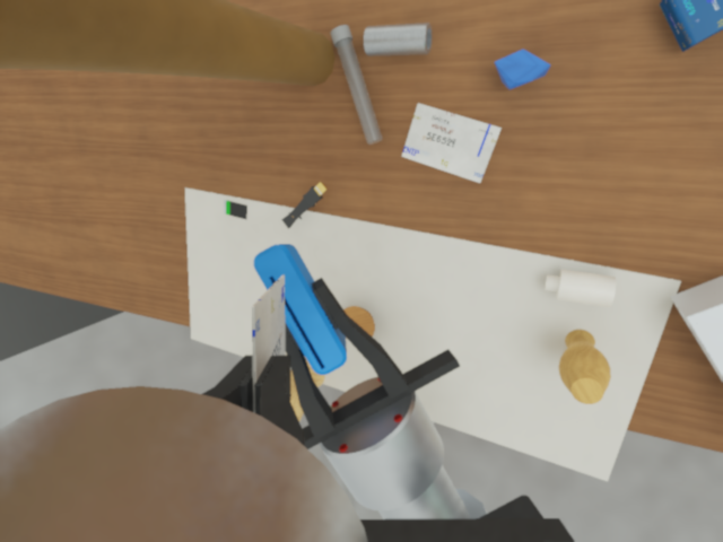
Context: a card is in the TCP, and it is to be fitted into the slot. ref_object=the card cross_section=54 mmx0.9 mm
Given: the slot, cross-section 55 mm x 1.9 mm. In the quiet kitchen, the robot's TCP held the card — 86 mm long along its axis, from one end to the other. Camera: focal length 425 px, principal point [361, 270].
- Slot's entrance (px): [297, 323]
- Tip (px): [284, 329]
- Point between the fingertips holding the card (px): [268, 376]
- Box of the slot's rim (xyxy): [269, 277, 324, 368]
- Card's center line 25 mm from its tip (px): [278, 343]
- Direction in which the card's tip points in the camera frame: [-0.08, -0.10, 0.99]
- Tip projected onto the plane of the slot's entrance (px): [287, 324]
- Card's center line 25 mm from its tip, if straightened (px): [276, 341]
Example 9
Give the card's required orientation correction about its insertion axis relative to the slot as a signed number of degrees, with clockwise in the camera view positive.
-29°
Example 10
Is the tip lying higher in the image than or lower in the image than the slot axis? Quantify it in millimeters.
0.7 mm lower
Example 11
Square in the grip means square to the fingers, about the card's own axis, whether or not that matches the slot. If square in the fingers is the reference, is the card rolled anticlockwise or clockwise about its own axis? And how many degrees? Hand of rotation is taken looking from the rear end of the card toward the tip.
0°
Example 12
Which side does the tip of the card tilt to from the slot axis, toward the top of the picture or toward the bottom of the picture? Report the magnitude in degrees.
1° up
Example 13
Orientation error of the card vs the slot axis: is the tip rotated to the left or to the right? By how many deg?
2° left
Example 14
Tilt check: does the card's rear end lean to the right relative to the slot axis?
Yes
